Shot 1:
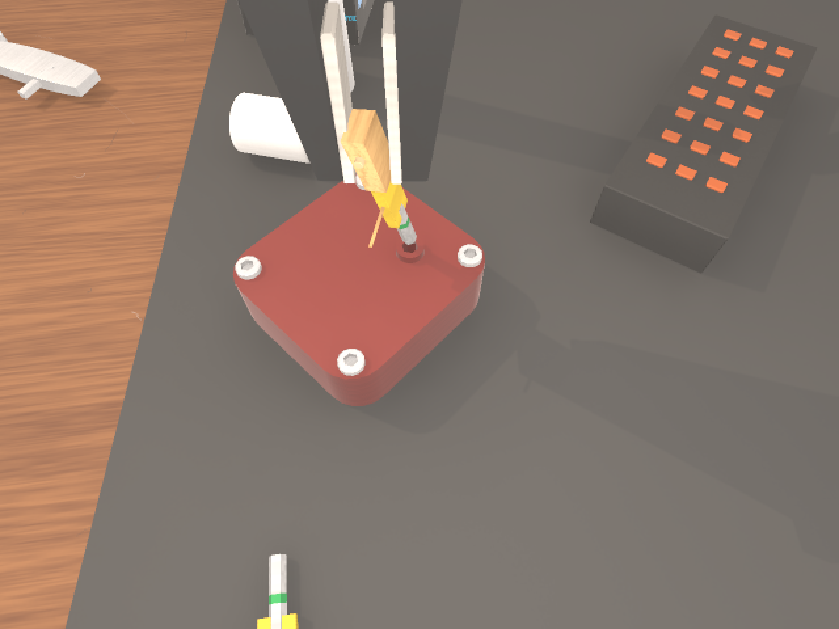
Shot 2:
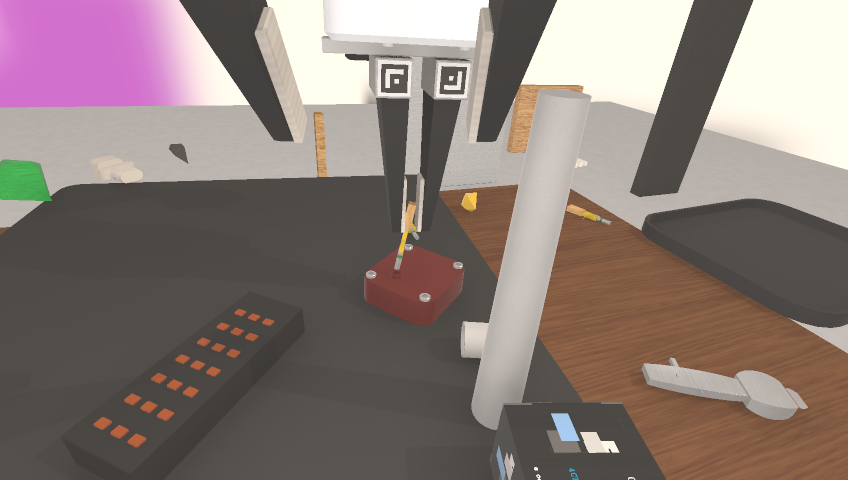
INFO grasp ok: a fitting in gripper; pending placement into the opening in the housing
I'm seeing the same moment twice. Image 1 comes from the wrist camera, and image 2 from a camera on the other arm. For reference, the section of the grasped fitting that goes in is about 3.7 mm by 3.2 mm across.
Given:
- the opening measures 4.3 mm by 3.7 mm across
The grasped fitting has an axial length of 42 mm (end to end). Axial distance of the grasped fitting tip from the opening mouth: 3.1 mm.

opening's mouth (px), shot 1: (409, 246)
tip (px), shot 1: (409, 238)
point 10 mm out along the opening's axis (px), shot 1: (409, 221)
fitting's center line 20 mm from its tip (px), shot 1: (388, 193)
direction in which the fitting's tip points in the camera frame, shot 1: [0.21, 0.37, 0.90]
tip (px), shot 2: (396, 268)
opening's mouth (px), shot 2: (396, 272)
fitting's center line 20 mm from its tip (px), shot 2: (404, 238)
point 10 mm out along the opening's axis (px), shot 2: (397, 258)
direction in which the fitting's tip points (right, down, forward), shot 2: [-0.24, 0.92, 0.31]
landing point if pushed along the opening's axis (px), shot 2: (396, 272)
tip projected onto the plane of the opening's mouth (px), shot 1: (410, 246)
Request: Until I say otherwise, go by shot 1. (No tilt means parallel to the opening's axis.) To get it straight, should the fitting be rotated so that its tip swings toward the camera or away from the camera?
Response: Toward the camera
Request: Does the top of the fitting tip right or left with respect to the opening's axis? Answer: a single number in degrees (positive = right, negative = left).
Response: -12
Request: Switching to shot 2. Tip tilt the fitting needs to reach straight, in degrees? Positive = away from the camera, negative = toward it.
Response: +10°
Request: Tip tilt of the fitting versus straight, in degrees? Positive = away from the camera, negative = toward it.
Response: -10°
